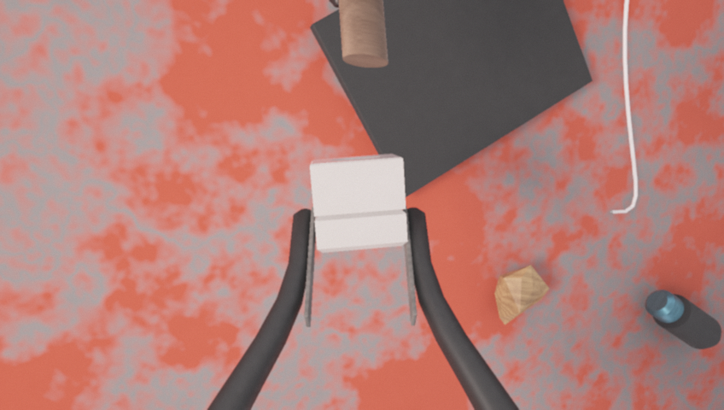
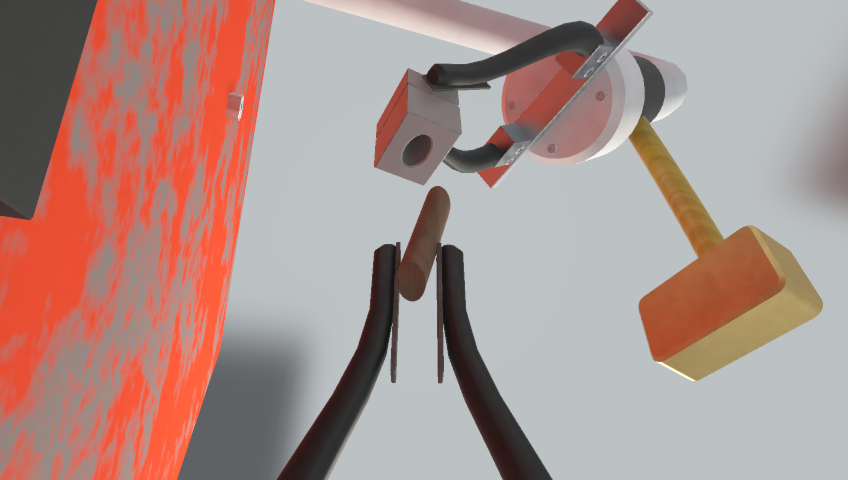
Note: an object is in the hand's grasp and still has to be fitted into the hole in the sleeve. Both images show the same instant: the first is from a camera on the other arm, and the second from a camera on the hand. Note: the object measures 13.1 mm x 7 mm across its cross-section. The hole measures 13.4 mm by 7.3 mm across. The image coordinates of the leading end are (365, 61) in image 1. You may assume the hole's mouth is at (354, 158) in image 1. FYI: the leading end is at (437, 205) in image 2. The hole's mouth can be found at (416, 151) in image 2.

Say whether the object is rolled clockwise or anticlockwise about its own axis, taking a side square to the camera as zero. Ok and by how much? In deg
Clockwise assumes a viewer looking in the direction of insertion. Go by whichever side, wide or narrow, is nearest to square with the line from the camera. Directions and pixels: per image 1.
32.2° anticlockwise
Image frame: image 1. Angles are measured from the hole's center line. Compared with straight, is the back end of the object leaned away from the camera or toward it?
Away from the camera
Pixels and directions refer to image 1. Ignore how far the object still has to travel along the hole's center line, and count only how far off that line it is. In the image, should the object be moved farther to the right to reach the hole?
No
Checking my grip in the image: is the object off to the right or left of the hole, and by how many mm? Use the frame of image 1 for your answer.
Right, 5 mm
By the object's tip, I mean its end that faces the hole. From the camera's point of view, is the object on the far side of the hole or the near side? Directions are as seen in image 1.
The near side
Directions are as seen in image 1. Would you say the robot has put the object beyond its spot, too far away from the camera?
No
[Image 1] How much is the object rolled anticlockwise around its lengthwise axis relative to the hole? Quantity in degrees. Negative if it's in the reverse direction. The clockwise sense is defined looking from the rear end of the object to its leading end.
26.8
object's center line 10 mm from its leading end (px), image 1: (363, 24)
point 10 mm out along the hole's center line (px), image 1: (351, 122)
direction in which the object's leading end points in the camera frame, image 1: [0.07, 0.99, -0.12]
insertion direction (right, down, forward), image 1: [0.07, 0.98, 0.17]
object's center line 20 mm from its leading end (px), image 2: (420, 253)
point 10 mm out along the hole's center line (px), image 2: (416, 173)
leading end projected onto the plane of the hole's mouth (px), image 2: (435, 146)
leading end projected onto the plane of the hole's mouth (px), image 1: (372, 158)
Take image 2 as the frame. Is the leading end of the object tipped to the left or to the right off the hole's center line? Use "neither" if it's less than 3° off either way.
right
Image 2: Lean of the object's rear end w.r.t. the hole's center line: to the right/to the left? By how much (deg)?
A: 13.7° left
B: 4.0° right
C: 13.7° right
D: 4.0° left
A
